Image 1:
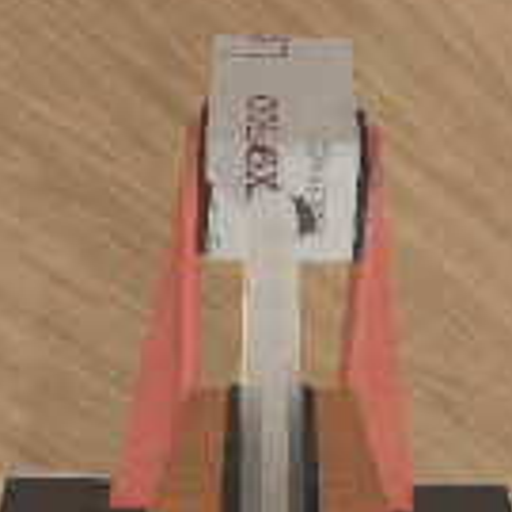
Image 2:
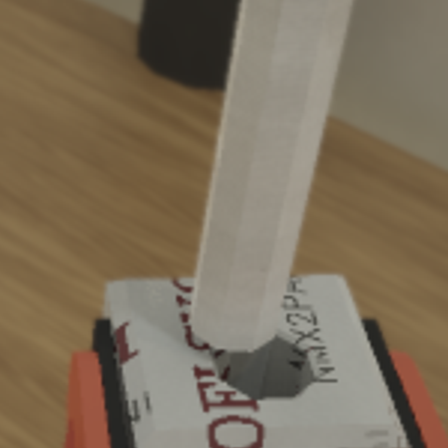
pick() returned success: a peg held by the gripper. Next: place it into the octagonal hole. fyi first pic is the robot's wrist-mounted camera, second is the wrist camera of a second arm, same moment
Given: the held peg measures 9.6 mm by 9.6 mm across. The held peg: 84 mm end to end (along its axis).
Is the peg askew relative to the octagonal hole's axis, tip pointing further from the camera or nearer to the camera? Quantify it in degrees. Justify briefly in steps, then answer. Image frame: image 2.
If it were straight, the peg would be seen about 50° from end-on
It's seen about 50° from end-on
Its back end leans 50 - 50 = 0°
Answer: 0°
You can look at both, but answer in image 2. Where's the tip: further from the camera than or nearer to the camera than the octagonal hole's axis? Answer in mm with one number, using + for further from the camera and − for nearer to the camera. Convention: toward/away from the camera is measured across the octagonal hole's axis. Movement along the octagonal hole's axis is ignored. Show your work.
Image 2: tip at (231, 324), octagonal hole at (264, 362)
Image 1: tip at (271, 209), octagonal hole at (287, 219)
Let g be the gap along the axis, d the offset away from image 2's camera, and s the offset to the right in image 2
s ≈ -4.5 mm
In image 2 it looks 3.5 mm out along the axis: 0.75 g + 0.66 d + 0.01 s = 3.5
In image 1 it looks -2.1 mm out along the axis: 0.61 g - 0.75 d + 0.27 s = -2.1
Solving: g = 2.1 mm, d = 2.9 mm
Answer: 2.9
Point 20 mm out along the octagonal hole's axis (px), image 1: (287, 284)
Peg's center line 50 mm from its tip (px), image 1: (270, 388)
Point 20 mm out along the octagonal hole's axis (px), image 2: (295, 221)
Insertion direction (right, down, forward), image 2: [0.00, 0.72, 0.70]
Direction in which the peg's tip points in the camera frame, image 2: [-0.01, 0.72, 0.70]
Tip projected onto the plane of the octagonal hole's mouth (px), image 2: (229, 338)
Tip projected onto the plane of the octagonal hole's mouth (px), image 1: (271, 202)
